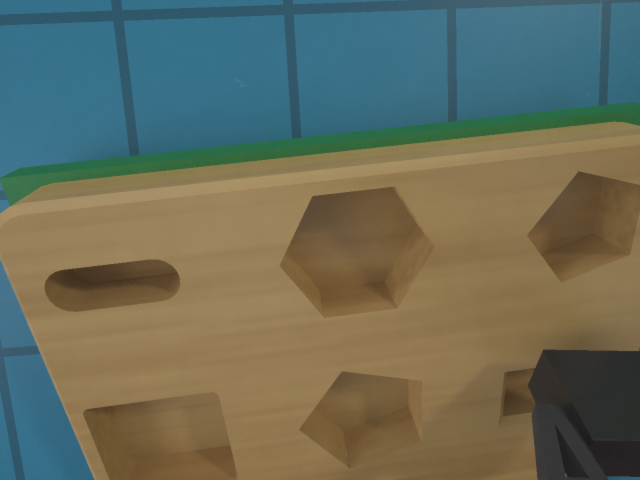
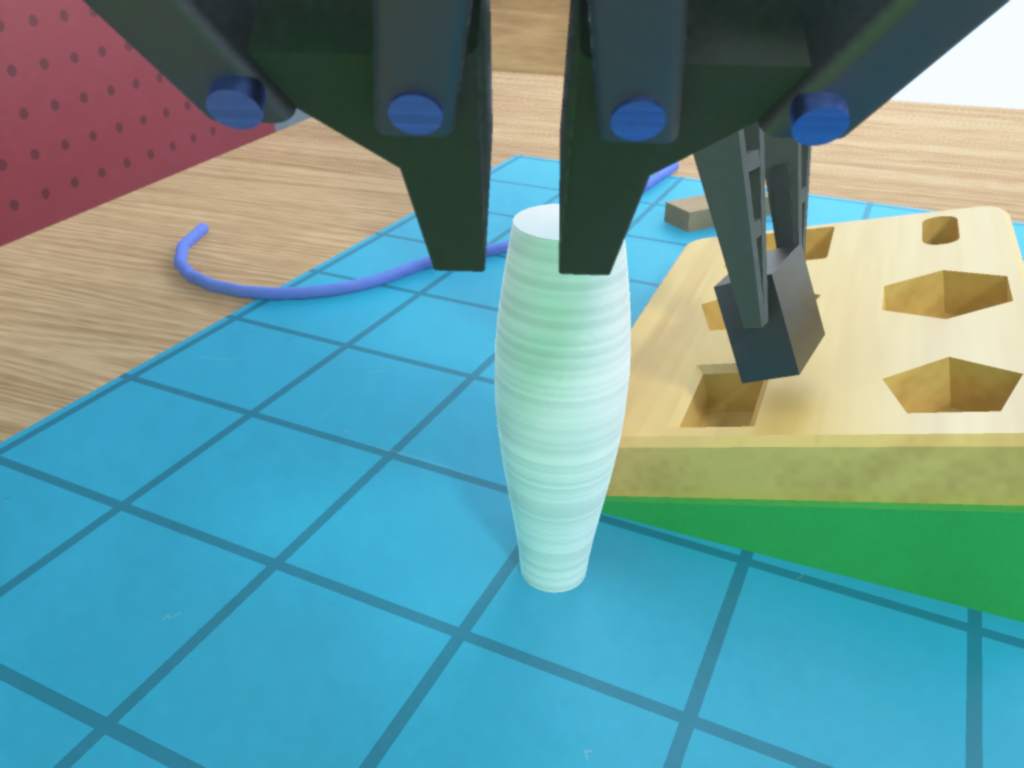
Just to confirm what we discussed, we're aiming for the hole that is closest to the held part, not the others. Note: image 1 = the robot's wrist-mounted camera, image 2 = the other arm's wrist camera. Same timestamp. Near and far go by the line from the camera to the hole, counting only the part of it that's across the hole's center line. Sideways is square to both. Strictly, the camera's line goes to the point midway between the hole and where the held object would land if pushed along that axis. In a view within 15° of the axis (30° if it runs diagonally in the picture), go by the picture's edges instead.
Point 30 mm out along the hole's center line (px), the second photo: [706, 285]
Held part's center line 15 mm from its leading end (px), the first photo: [620, 419]
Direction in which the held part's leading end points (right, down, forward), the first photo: [0.00, -0.56, 0.83]
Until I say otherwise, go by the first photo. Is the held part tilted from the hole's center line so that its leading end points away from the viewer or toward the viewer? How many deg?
3° toward
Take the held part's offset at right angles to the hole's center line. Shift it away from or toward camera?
Away
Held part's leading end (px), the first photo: [587, 368]
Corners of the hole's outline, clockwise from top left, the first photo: [510, 376], [615, 361], [605, 407], [505, 421]
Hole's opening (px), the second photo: [722, 393]
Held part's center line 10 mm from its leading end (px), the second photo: [774, 320]
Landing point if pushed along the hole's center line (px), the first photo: [567, 347]
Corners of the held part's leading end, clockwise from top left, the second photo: [772, 343], [825, 334], [799, 375], [742, 383]
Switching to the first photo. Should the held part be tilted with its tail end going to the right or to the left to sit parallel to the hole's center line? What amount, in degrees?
11° right
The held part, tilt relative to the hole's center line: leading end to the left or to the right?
Right
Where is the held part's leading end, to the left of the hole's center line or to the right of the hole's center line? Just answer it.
Right
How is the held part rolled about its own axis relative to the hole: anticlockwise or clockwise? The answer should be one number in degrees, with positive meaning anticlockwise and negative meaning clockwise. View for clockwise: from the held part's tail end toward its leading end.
-6
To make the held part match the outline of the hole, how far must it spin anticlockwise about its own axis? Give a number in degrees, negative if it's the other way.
6
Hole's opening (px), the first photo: [559, 392]
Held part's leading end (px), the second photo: [785, 358]
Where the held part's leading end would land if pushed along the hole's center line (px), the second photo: [788, 390]
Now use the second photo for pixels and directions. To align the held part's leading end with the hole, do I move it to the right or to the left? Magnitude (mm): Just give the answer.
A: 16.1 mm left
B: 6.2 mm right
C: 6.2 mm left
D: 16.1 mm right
A
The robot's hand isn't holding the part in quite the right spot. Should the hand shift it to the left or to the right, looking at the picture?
It should shift it to the left.
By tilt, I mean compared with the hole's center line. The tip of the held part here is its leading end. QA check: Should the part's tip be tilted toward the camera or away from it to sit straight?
The tip should be tilted 8° away from the camera.
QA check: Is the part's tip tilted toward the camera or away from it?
The tip is tilted 8° toward the camera.
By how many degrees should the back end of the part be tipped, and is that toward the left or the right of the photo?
8°, toward the right.
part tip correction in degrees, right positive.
-8
